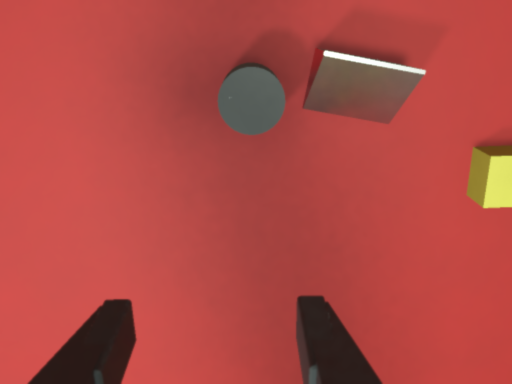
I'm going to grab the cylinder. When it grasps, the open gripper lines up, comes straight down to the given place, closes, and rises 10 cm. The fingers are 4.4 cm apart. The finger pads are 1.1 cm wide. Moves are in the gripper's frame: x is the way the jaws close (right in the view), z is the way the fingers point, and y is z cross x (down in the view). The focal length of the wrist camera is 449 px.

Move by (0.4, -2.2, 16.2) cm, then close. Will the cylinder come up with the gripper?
No.

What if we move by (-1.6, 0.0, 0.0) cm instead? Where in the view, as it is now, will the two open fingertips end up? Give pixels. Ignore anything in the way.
(74, 321) and (236, 318)

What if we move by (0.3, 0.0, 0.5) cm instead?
(148, 308) and (303, 305)

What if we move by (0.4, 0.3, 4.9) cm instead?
(176, 246) and (293, 244)
